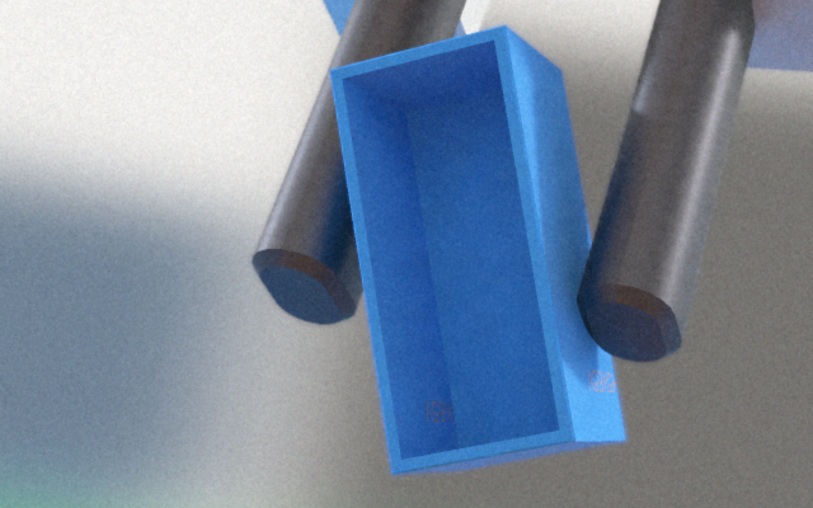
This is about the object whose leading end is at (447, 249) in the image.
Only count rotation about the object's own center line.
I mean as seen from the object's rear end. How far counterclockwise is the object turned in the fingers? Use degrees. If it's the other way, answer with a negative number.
-17.3
